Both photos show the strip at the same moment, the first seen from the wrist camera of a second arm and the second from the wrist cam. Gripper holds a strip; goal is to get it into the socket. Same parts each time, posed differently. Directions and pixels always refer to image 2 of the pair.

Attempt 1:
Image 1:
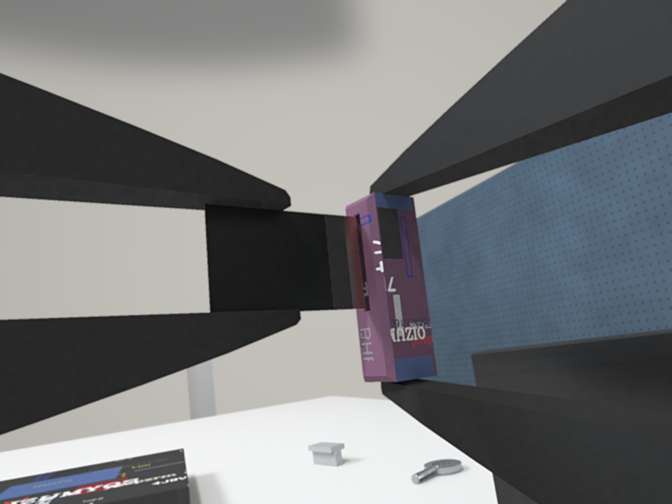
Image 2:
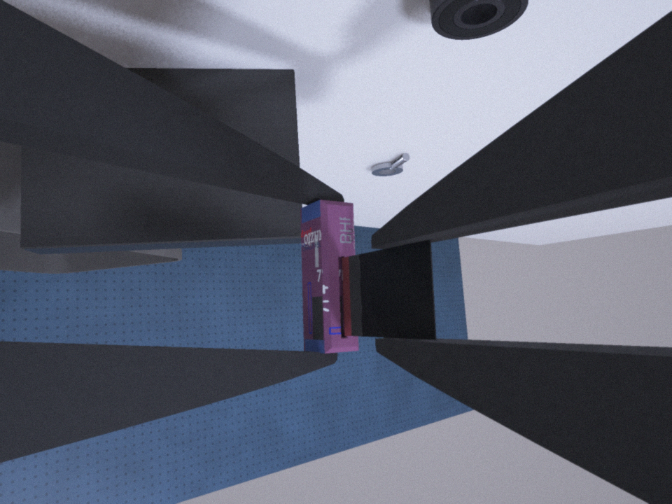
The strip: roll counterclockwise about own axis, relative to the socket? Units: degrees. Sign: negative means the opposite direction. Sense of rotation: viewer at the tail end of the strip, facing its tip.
0
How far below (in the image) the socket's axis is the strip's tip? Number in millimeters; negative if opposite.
0.0
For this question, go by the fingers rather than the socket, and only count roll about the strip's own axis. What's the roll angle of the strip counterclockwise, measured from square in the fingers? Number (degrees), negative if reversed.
0
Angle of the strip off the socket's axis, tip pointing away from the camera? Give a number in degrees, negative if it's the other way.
0
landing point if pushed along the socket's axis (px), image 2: [342, 296]

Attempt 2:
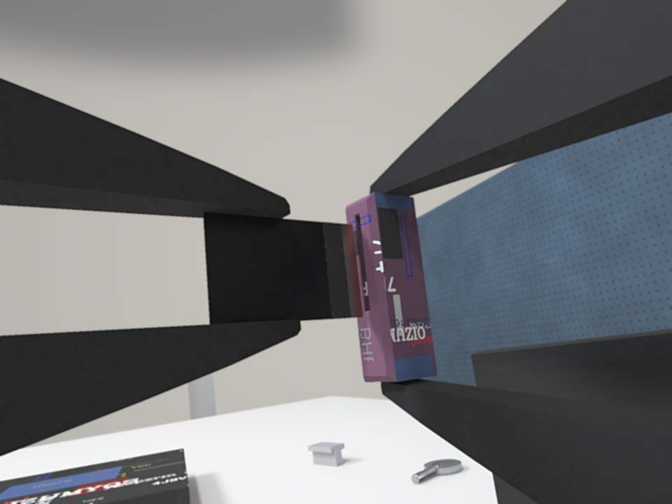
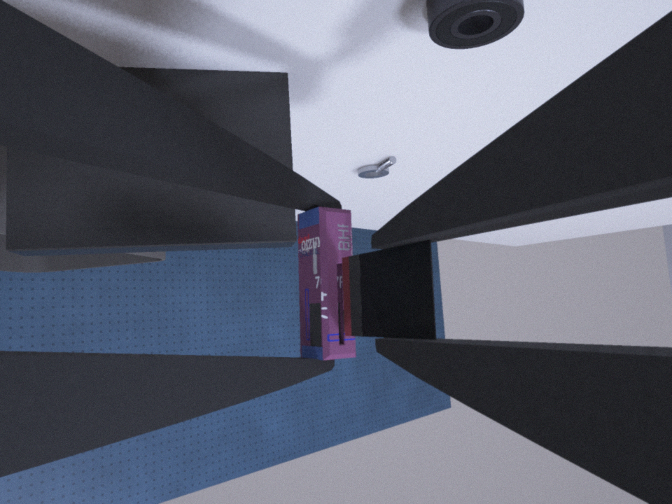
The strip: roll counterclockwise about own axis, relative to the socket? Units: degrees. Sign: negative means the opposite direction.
0
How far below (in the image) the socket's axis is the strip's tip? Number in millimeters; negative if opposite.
-2.2
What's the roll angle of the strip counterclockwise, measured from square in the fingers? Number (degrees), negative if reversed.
0
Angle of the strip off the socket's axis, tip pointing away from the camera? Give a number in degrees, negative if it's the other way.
+3
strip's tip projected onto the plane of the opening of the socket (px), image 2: [340, 296]

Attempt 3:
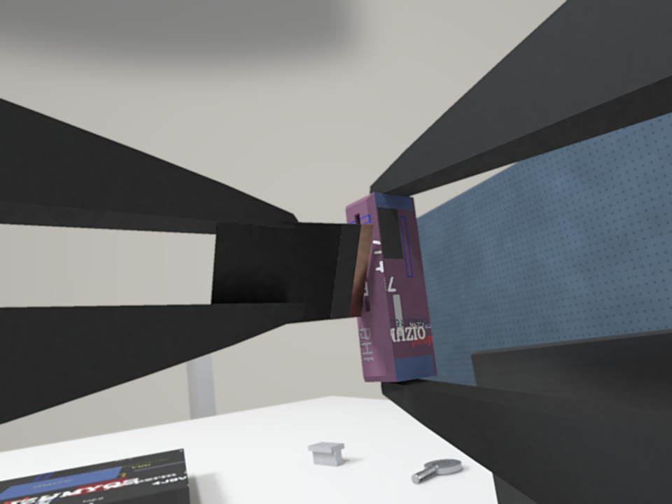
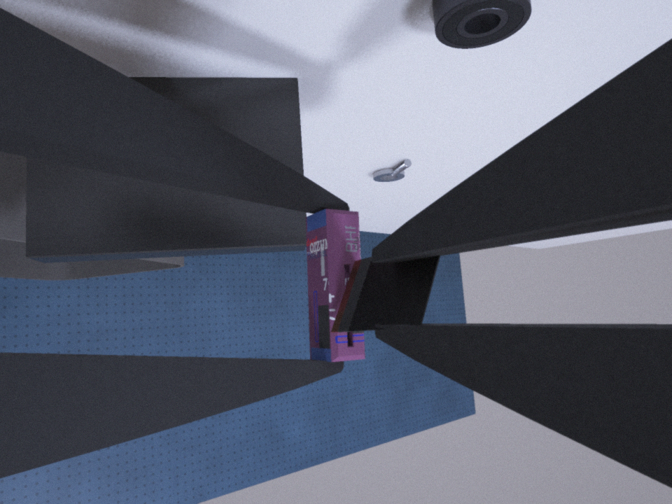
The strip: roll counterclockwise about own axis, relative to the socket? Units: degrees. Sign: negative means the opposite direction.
-25
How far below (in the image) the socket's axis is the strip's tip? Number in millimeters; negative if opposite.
-3.1
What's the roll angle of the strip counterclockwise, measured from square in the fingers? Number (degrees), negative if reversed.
-25
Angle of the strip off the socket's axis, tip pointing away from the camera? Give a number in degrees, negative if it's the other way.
0
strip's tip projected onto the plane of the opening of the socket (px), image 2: [342, 296]
